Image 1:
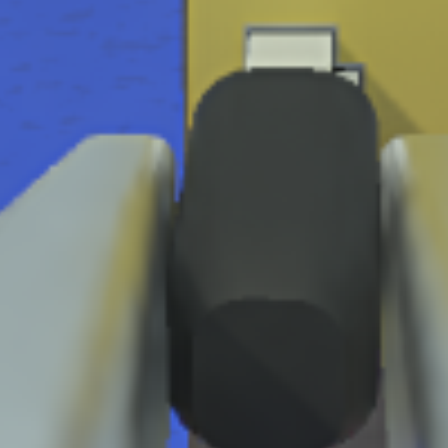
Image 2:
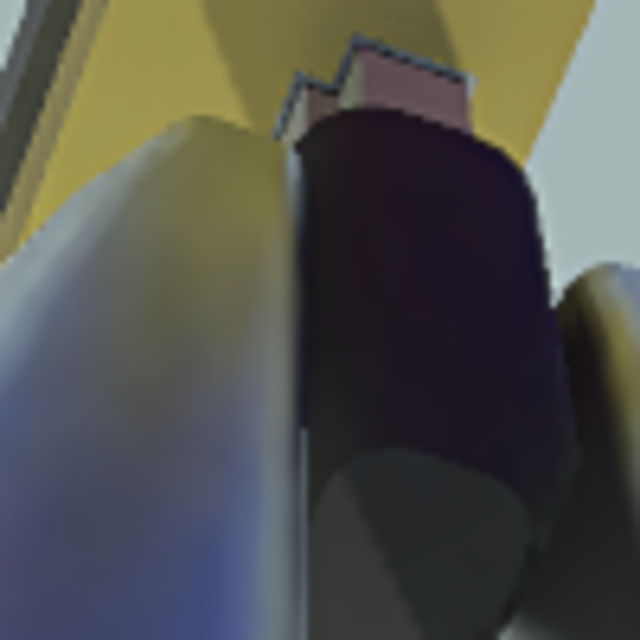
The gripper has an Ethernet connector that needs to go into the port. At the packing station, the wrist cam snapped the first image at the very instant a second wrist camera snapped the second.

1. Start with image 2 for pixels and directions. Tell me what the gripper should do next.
It's lined up and straight, so slide it straight in.
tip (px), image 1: (290, 98)
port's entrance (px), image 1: (291, 97)
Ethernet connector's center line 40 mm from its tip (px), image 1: (274, 313)
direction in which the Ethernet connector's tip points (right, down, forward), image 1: [0.03, -0.42, 0.91]
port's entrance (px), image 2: (376, 152)
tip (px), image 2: (376, 152)
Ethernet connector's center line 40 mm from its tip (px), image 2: (398, 471)
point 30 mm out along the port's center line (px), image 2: (392, 378)
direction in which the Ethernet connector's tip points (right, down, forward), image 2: [-0.03, -0.43, 0.90]
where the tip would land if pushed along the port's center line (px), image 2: (376, 151)
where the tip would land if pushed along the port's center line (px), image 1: (291, 97)
